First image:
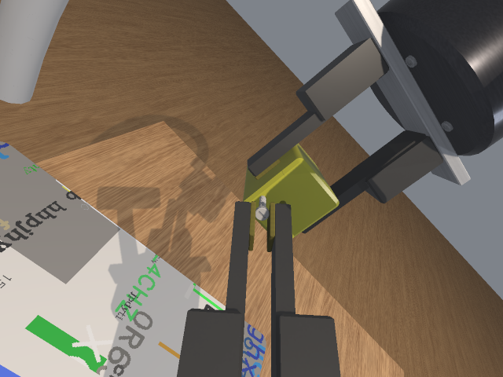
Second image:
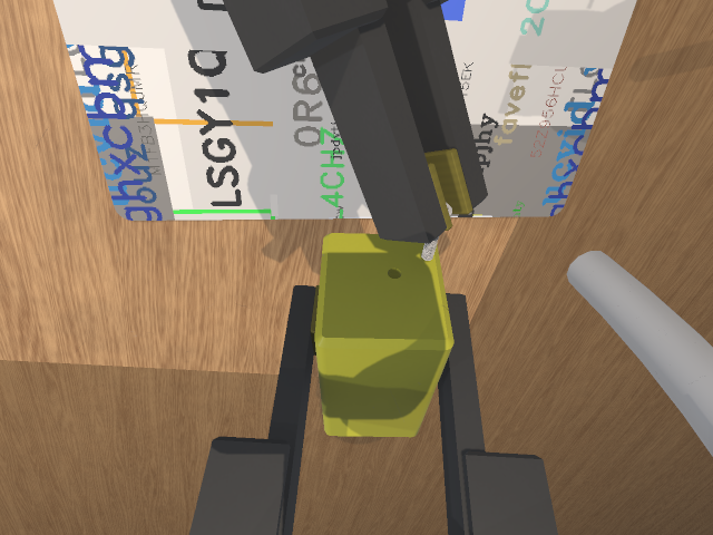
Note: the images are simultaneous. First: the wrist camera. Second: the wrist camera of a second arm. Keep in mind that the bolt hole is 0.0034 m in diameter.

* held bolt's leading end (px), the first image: (262, 198)
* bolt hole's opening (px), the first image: (282, 203)
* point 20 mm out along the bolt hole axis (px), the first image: (286, 226)
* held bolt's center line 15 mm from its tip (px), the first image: (262, 213)
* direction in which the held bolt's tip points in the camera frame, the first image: [0.05, -0.38, 0.93]
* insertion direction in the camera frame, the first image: [0.02, -0.38, 0.92]
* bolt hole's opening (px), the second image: (394, 273)
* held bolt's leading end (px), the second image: (427, 256)
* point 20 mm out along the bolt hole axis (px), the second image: (403, 211)
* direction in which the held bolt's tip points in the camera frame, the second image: [-0.05, 0.67, 0.74]
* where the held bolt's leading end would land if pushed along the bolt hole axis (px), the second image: (426, 259)
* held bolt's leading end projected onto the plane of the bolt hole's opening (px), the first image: (262, 197)
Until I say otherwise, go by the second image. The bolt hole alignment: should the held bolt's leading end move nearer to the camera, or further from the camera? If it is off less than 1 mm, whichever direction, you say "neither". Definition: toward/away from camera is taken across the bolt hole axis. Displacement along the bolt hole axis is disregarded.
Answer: nearer
